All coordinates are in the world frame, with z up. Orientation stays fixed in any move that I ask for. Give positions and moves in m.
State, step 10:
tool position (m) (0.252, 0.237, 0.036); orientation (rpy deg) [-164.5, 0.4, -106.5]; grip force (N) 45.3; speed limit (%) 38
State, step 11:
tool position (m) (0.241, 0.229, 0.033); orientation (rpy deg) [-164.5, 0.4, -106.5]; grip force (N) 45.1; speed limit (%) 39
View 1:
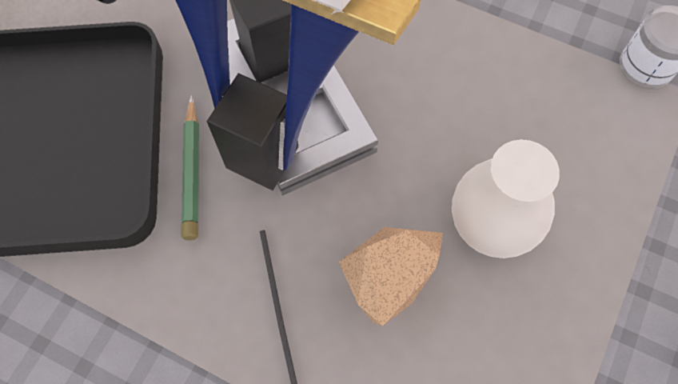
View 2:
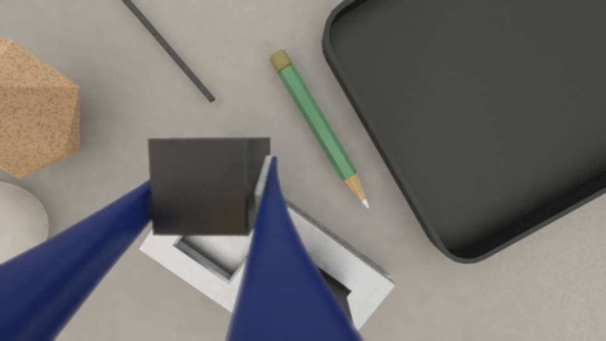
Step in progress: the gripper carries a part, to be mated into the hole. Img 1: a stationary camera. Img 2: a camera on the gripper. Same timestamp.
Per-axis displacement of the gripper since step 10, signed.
(-0.011, -0.008, -0.003)
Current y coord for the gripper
0.229 m
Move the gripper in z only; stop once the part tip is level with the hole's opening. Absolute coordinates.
(0.241, 0.229, 0.031)
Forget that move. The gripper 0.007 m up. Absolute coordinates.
(0.241, 0.229, 0.040)
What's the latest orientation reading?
[-164.5, 0.4, -106.5]
